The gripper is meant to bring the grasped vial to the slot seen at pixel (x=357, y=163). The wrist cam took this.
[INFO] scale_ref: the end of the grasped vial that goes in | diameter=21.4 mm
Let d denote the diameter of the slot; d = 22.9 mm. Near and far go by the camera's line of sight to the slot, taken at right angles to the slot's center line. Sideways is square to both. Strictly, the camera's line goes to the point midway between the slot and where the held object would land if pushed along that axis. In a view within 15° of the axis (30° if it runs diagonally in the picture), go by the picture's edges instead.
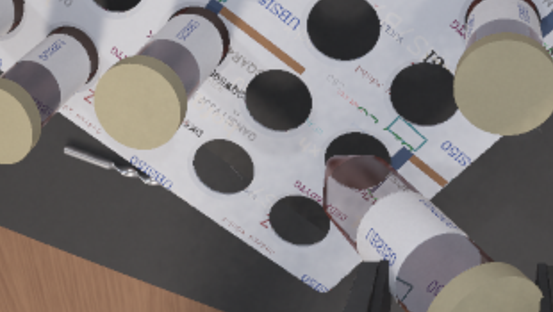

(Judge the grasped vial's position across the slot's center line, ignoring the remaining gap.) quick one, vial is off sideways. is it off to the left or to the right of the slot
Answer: to the left

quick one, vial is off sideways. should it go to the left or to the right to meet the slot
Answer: to the right

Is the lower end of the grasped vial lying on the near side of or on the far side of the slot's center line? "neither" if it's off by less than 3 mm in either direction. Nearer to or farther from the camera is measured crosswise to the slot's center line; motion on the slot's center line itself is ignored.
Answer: Near side

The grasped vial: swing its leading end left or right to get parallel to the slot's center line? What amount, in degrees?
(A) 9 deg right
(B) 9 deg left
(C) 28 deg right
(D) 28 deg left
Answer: C

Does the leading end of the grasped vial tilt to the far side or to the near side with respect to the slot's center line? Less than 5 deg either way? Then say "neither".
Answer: Far side
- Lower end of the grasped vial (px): [334, 164]
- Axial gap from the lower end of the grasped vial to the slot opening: 31.5 mm
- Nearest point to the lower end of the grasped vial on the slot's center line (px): [342, 216]
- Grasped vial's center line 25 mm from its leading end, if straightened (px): [318, 213]
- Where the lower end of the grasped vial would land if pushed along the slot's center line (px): [351, 115]
